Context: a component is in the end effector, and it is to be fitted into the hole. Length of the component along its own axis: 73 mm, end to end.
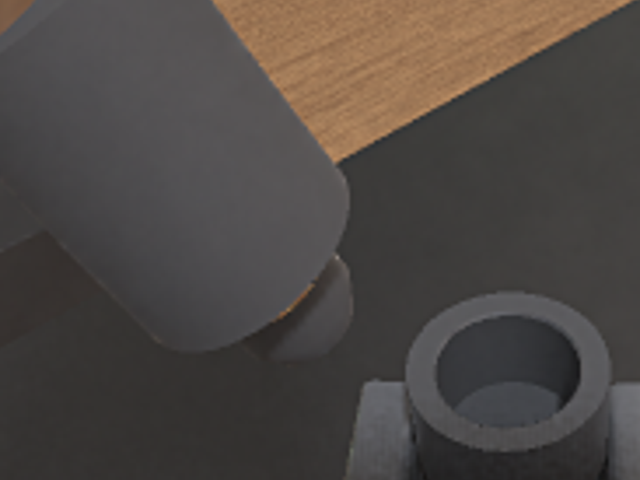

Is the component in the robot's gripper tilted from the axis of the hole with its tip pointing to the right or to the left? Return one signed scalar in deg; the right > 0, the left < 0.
24

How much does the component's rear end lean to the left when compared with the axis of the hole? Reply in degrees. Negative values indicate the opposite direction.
24

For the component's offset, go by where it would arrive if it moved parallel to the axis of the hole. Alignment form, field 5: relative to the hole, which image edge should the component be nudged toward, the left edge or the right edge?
Right edge

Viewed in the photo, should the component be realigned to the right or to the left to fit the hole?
Right
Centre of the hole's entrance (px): [507, 367]
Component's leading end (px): [311, 324]
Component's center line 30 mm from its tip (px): [57, 29]
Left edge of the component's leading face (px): [269, 344]
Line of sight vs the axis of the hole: 39°
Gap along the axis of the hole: 4.7 mm
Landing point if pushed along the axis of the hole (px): [320, 363]
